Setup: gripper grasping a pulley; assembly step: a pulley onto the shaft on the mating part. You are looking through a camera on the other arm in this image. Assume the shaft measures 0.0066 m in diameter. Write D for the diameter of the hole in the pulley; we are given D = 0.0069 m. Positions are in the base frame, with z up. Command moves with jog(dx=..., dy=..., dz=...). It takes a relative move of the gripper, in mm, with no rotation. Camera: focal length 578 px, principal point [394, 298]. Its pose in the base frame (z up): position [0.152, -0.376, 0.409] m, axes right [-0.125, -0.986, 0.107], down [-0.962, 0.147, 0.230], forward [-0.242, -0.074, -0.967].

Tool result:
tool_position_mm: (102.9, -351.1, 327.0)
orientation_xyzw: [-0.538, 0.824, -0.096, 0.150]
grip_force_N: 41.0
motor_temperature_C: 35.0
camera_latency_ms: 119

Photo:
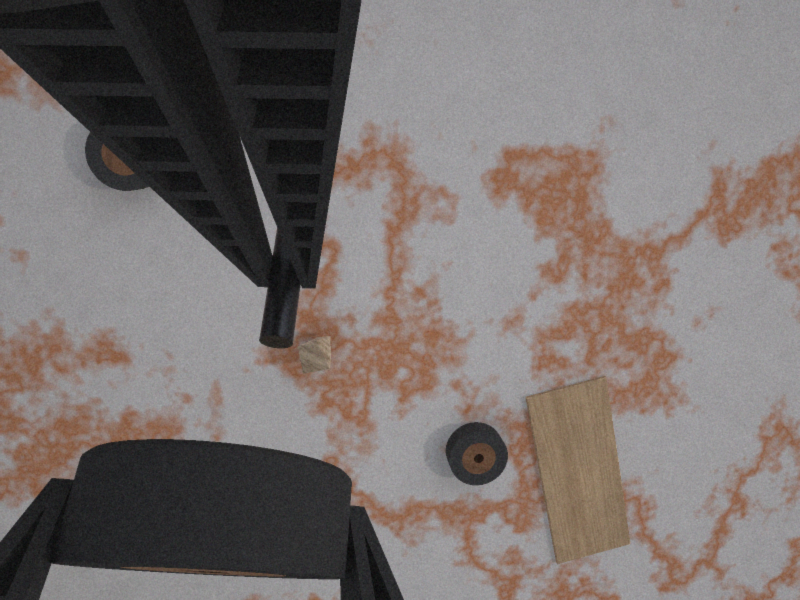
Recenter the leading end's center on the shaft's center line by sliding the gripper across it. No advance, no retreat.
jog(dx=-7.7, dy=-2.7, dz=-8.0)
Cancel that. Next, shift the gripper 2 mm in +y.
jog(dx=0.0, dy=2.0, dz=0.0)
